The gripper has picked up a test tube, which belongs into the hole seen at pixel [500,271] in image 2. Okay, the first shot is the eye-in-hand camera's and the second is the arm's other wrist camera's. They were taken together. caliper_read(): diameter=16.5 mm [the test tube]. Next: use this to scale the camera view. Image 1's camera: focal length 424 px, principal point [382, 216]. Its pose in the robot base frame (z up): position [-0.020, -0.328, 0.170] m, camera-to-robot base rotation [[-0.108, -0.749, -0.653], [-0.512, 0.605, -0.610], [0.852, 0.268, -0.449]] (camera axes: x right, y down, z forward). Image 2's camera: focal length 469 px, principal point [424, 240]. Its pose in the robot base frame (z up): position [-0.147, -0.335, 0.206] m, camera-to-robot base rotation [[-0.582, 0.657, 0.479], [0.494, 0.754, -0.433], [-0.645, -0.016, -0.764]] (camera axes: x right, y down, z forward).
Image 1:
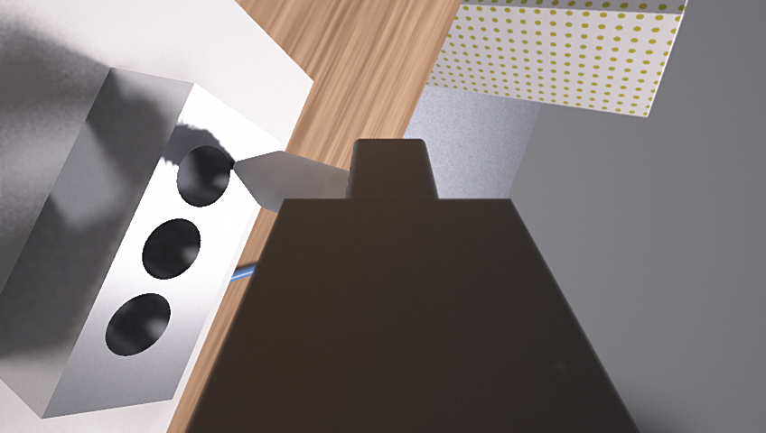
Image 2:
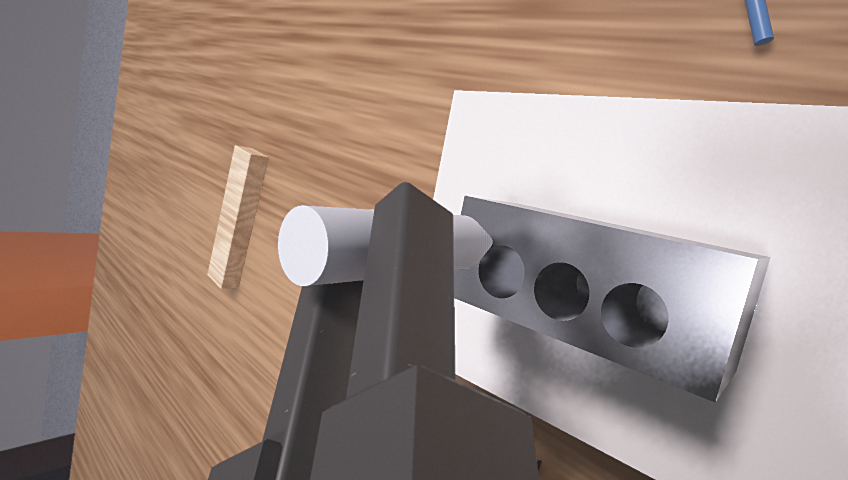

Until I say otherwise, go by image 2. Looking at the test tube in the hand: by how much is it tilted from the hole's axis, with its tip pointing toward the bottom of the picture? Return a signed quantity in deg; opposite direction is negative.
-1
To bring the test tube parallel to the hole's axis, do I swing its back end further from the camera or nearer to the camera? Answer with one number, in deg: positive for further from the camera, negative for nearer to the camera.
2
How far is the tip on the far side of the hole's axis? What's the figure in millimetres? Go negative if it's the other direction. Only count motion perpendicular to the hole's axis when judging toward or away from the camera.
4
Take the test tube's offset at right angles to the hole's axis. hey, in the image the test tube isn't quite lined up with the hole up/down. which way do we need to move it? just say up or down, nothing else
down
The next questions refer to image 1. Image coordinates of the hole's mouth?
[205, 177]
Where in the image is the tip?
[238, 167]
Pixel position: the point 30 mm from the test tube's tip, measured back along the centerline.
[318, 195]
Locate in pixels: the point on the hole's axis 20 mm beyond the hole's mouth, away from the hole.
[258, 195]
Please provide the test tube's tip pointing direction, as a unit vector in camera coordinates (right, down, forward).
[-0.83, -0.29, 0.47]
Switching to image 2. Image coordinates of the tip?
[487, 242]
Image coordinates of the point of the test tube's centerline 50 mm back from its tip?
[380, 244]
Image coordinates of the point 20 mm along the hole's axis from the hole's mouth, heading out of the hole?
[464, 274]
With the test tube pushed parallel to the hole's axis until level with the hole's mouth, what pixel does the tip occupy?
[489, 242]
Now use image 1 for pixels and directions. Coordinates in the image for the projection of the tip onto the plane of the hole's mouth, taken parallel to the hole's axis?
[235, 166]
